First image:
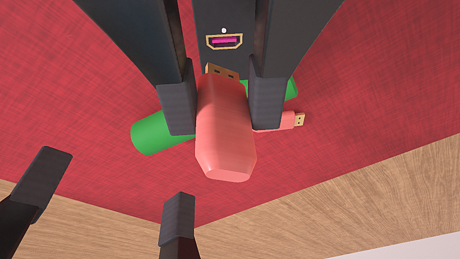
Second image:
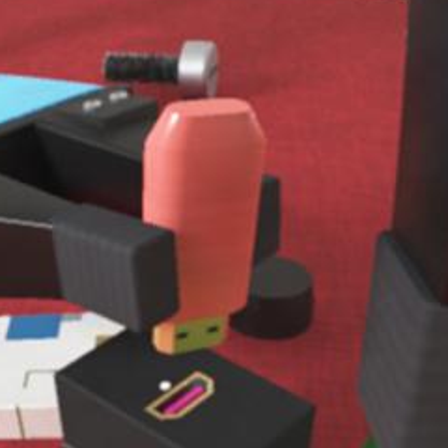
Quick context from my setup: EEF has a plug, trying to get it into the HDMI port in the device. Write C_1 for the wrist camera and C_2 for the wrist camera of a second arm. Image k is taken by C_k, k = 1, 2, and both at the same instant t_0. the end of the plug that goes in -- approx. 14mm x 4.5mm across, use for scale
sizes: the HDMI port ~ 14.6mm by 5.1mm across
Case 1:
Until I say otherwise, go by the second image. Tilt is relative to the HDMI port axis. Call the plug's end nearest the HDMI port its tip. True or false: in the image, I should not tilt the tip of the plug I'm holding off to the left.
True

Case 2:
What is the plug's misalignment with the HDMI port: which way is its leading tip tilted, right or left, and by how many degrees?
Left, 3 degrees

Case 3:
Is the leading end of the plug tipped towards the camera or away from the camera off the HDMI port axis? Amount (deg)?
3° away

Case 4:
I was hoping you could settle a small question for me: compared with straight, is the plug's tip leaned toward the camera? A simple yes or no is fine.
No

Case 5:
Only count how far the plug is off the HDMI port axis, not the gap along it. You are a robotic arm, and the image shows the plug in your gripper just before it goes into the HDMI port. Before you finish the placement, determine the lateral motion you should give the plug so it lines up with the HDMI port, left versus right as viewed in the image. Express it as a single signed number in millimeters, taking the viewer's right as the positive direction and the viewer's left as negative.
-1.6 mm

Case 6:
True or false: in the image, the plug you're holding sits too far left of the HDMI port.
False

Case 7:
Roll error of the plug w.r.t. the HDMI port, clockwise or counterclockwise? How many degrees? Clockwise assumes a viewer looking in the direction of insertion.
27° clockwise

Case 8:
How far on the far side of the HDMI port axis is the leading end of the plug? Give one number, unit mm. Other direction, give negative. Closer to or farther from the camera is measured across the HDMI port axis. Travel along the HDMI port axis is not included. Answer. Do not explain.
-4.5
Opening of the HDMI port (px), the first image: [224, 41]
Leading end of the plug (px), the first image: [221, 71]
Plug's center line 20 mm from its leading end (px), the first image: [223, 105]
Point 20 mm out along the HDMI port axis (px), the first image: [226, 65]
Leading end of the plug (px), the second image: [191, 343]
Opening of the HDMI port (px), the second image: [184, 397]
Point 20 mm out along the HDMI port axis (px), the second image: [183, 318]
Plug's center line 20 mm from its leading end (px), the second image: [198, 254]
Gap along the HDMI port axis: 17.5 mm
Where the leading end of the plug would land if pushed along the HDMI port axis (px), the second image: [191, 411]
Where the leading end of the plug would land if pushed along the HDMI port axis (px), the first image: [219, 50]

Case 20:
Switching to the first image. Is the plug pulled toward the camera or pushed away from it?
pushed

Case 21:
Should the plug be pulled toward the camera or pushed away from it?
pulled
